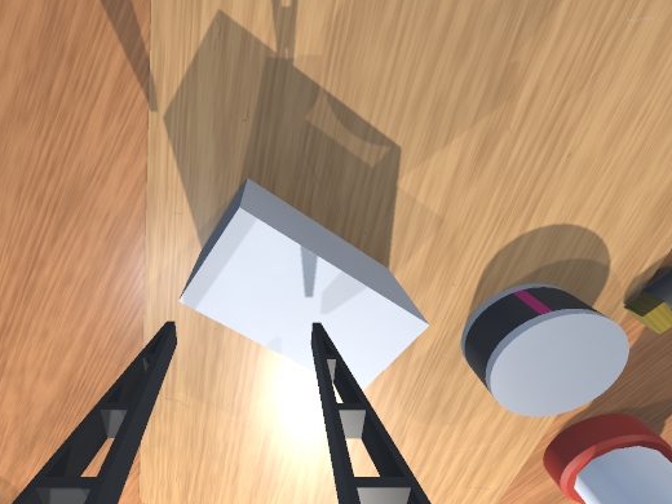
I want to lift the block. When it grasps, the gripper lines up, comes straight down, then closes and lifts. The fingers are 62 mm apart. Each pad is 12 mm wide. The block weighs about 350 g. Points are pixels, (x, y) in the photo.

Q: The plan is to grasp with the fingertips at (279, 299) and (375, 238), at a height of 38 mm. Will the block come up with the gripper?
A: No.
